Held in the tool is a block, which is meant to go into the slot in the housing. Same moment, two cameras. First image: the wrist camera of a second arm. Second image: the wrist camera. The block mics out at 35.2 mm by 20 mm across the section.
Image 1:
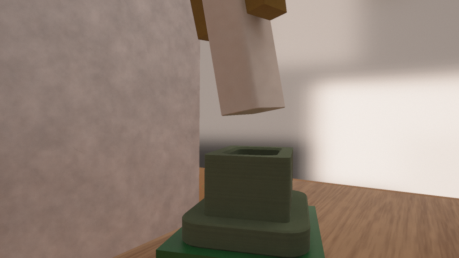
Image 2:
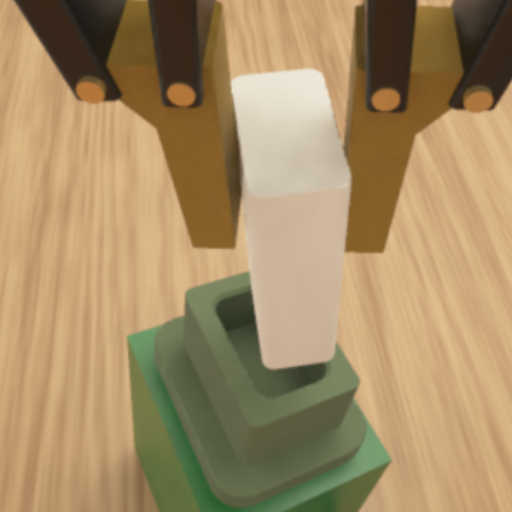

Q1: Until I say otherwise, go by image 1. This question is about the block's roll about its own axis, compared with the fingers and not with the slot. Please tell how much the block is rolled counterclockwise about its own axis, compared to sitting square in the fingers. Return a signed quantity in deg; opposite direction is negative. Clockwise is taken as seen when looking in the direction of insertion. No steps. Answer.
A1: 11

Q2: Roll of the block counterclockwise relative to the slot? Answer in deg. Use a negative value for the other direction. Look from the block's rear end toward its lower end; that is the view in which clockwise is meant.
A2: -18

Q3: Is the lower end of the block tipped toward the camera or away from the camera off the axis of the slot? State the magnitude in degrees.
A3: 1° toward

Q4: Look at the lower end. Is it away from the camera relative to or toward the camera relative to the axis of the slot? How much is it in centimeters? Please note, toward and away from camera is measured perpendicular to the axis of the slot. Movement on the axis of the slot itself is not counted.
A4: 0.55 cm toward
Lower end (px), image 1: [255, 111]
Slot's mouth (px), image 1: [254, 150]
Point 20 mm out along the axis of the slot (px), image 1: [255, 111]
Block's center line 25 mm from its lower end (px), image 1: [246, 61]
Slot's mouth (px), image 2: [270, 336]
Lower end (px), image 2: [290, 311]
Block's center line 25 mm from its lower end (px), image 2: [289, 259]
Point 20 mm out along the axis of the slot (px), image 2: [279, 297]
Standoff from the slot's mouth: 1.97 cm
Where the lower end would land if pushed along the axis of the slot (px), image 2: [280, 348]
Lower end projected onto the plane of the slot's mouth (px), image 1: [254, 151]

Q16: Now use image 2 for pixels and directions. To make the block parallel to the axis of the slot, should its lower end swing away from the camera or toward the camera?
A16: Toward

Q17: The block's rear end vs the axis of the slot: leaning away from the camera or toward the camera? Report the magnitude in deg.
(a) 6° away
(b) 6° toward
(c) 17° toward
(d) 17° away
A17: b
